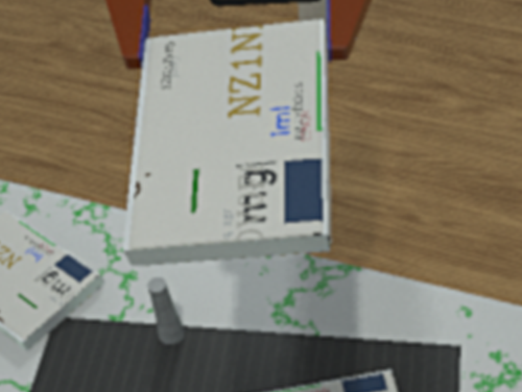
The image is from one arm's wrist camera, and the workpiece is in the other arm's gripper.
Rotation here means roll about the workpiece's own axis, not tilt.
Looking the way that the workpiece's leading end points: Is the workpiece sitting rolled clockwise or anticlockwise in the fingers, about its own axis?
clockwise

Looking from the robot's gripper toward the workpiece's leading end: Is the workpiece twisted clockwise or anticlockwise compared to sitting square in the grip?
clockwise

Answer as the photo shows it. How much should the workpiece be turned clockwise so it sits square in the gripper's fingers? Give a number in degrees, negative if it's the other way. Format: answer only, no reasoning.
5

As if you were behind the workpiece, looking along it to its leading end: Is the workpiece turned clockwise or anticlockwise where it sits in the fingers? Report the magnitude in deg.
clockwise, 5°
